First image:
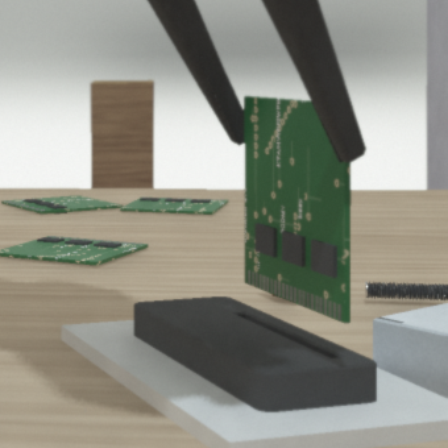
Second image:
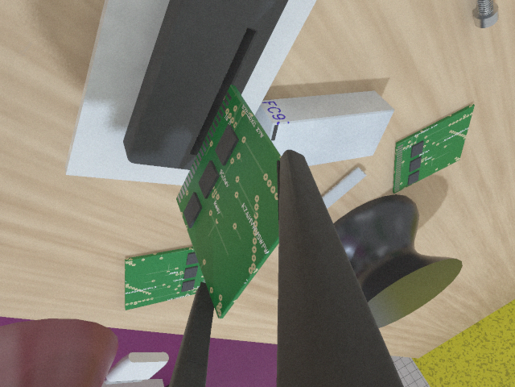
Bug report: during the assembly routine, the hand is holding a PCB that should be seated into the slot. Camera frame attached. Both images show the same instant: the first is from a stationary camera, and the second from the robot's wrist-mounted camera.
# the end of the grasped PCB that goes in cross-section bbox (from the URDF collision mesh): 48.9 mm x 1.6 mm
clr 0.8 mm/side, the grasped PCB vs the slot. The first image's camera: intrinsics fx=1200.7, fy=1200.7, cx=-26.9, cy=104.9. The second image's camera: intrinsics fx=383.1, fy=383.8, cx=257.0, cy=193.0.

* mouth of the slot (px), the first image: [284, 333]
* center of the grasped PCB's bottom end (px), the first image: [293, 301]
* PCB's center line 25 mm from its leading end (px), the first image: [293, 200]
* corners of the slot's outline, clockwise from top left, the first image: [234, 312], [245, 312], [343, 356], [331, 357]
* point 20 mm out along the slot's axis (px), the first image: [284, 256]
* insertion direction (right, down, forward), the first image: [0.01, 1.00, 0.05]
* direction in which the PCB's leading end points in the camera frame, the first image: [0.01, 1.00, 0.05]
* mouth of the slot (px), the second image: [220, 99]
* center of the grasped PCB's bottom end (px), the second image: [202, 147]
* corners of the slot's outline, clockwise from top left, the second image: [248, 28], [256, 32], [197, 156], [189, 155]
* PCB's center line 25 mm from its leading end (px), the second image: [226, 199]
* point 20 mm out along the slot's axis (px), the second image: [240, 134]
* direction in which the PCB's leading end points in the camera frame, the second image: [-0.38, -0.70, 0.61]
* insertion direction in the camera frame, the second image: [-0.38, -0.69, 0.61]
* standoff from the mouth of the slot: 11.2 mm
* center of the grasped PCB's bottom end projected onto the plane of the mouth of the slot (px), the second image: [193, 127]
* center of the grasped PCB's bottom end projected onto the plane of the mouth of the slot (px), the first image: [293, 346]
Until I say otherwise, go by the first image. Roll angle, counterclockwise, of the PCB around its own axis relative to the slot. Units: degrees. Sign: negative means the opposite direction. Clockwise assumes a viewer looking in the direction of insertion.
-0.2
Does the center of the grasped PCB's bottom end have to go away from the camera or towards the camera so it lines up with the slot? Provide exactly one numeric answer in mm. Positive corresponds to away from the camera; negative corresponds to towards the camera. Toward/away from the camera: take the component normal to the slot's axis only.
14.0
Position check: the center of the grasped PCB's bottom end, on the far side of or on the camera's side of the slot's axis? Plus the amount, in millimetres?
camera's side, 14.0 mm
